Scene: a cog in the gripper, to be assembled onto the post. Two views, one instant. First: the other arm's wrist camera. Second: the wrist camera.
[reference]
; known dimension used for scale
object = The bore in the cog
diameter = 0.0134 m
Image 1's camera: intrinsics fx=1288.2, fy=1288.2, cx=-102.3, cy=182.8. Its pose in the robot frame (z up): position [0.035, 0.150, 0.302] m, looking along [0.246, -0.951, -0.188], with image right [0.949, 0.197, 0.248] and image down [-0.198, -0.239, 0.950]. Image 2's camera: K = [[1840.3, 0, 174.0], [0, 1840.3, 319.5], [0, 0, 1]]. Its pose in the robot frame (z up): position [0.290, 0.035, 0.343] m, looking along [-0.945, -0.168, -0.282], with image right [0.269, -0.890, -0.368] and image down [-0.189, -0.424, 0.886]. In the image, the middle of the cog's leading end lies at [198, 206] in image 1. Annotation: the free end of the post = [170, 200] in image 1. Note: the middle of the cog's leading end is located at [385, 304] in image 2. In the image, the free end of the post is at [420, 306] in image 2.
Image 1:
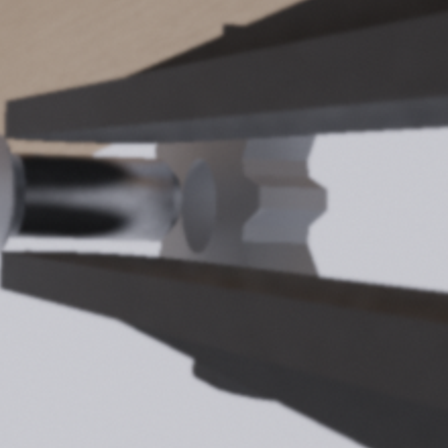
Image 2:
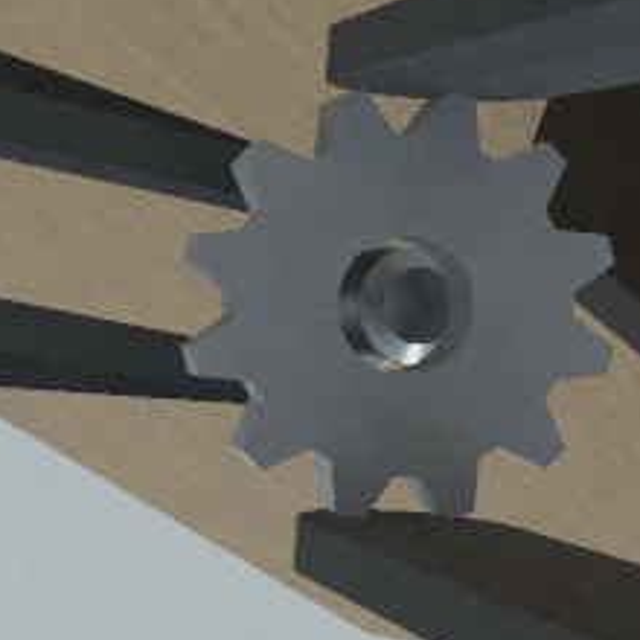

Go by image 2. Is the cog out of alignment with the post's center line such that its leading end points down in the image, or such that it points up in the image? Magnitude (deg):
Down, 0.7°
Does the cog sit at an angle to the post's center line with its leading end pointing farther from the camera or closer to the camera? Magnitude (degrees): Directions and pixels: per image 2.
Farther, 3.7°
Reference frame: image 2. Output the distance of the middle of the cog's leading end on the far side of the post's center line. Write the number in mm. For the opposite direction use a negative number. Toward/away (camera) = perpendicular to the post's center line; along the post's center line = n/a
-4.5
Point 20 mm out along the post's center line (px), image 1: [298, 204]
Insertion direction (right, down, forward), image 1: [-0.98, -0.03, -0.19]
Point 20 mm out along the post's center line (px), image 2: [486, 310]
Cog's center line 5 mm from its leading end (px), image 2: [396, 304]
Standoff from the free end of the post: 2.3 mm
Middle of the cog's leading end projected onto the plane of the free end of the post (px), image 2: [378, 304]
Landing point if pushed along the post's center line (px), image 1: [182, 205]
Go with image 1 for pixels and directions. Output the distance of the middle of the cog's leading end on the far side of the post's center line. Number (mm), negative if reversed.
-4.4
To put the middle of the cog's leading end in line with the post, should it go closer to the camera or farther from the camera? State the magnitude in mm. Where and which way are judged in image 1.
Farther, 4.4 mm
